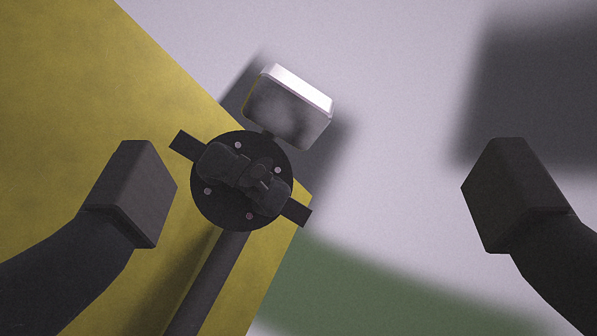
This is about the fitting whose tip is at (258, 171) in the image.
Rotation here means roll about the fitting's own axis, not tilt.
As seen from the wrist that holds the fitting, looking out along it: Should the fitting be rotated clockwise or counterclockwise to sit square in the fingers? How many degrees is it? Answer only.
15° clockwise
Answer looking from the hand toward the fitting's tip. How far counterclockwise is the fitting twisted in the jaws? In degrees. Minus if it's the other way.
+15
